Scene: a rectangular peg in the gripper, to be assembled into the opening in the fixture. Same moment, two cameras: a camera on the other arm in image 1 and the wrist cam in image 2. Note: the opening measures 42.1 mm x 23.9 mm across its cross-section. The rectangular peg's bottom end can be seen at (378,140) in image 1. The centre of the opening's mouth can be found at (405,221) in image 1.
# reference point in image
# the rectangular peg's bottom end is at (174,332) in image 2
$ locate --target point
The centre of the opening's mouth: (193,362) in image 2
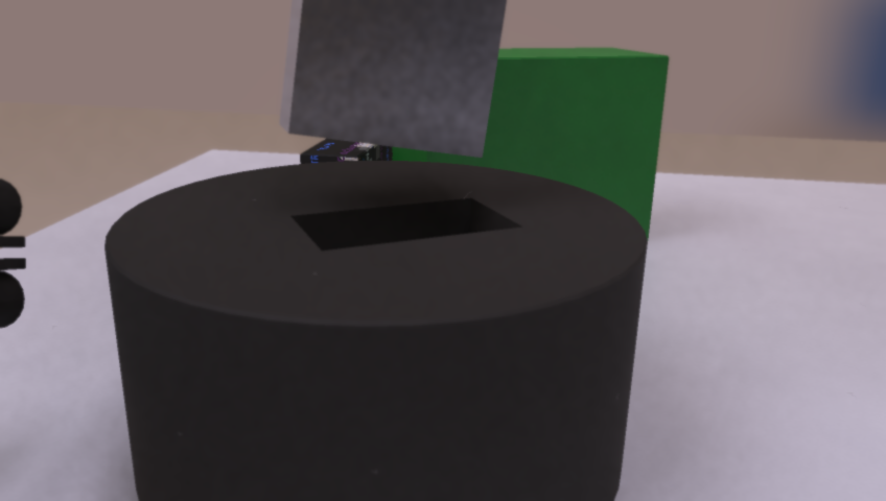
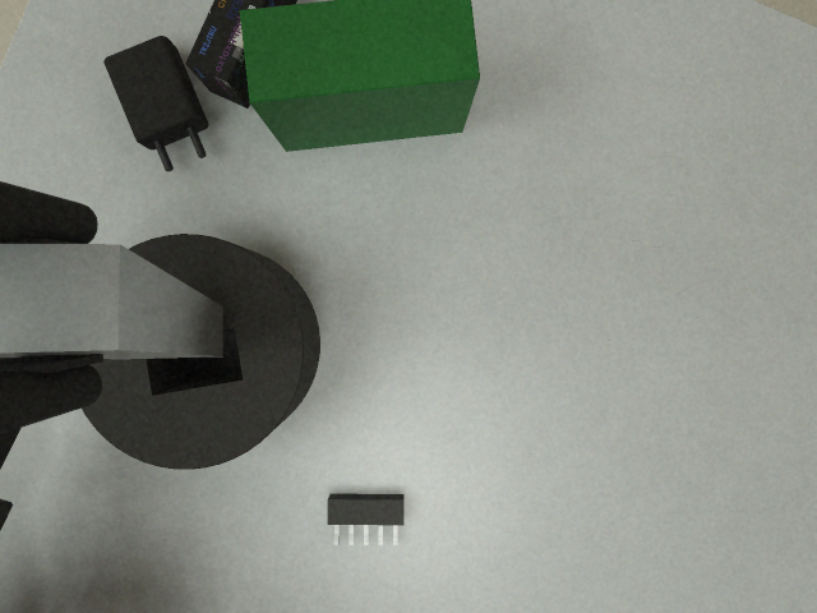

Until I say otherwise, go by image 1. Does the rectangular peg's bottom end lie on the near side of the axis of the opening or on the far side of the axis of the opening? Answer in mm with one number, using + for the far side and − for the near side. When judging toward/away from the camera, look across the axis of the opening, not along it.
+13.3

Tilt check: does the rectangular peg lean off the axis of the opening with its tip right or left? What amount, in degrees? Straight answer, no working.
left, 8 deg

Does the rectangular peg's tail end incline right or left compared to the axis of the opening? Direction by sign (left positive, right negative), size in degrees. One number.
-8

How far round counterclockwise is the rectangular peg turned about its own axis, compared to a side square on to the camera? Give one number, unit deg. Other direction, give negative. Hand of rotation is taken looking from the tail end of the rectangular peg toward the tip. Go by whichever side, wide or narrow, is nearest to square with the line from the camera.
+12

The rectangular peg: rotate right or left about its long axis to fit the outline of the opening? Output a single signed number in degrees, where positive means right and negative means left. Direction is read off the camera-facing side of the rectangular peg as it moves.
+8

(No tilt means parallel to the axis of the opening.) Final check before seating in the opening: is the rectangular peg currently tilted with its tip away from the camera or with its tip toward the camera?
It is tilted with its tip 7° toward the camera.

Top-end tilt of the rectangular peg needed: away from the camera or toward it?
The top end needs tilting 7° toward the camera.

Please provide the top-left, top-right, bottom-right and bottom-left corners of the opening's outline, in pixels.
(290,215), (471,197), (523,226), (321,251)

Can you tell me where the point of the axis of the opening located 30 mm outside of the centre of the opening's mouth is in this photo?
(406,72)

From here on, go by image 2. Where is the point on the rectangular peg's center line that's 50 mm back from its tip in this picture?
(139,325)

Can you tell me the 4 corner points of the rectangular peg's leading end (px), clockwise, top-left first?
(125,307), (222,306), (222,356), (124,359)

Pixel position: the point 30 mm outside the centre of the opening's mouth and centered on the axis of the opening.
(166,368)

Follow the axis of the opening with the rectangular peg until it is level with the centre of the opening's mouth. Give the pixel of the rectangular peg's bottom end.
(186,331)

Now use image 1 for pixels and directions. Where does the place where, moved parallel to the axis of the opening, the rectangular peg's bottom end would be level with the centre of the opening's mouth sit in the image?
(378,203)

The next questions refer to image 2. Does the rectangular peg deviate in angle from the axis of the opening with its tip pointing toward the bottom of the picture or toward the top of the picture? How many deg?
down, 4 deg

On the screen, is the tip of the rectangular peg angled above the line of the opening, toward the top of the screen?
No

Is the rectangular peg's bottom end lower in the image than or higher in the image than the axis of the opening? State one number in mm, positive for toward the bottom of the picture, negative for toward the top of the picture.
-14.5

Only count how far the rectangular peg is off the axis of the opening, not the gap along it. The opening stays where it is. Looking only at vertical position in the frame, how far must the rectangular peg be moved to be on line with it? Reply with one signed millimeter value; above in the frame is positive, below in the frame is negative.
-14.5 mm
